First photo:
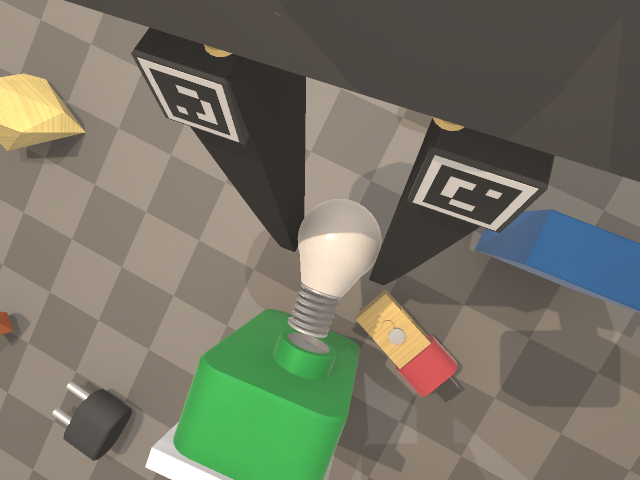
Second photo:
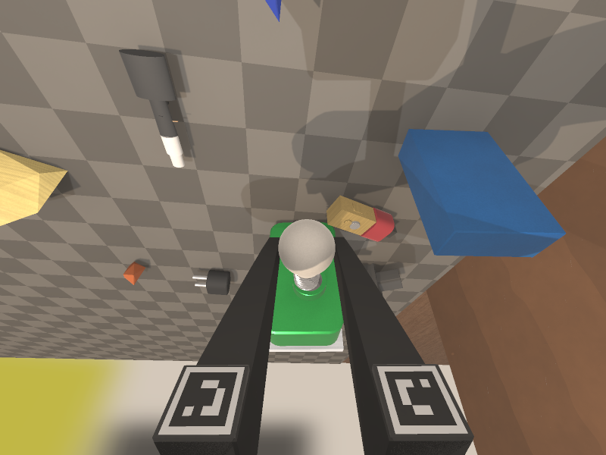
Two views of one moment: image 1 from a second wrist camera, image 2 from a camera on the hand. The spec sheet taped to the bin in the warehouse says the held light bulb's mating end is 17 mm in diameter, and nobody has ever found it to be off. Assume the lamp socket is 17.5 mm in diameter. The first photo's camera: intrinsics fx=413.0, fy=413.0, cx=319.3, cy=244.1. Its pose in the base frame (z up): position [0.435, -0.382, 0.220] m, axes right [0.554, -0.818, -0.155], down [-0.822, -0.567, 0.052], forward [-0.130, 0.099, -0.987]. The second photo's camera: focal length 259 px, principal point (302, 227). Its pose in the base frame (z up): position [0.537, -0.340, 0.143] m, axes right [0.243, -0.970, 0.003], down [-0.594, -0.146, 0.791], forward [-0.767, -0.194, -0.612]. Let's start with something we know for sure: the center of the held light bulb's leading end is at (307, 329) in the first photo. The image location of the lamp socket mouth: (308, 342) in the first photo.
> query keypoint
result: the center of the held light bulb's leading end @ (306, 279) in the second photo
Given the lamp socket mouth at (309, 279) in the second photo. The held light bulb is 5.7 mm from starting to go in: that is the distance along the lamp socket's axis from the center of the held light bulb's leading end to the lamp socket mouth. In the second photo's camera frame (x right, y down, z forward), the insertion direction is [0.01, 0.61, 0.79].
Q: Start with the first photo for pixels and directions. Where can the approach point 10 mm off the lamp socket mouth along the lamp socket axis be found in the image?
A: (317, 319)

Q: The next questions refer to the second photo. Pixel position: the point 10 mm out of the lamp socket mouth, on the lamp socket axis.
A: (309, 272)

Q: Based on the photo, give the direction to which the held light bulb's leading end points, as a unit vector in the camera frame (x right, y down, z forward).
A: [0.01, 0.64, 0.77]

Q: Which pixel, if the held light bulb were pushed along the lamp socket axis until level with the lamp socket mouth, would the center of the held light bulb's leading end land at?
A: (306, 283)

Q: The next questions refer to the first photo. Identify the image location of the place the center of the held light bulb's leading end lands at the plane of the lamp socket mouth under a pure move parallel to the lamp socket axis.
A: (302, 342)

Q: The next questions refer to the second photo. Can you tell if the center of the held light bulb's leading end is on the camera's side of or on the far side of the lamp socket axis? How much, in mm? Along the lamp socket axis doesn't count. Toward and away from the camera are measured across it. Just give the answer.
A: Camera's side, 3.1 mm

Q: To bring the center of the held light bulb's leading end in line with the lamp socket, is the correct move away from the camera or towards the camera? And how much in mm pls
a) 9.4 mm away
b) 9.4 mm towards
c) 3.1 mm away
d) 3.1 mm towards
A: c

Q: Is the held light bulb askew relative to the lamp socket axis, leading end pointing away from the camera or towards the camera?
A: Towards

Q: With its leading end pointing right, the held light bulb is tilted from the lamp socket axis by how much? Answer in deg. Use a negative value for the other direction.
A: 0
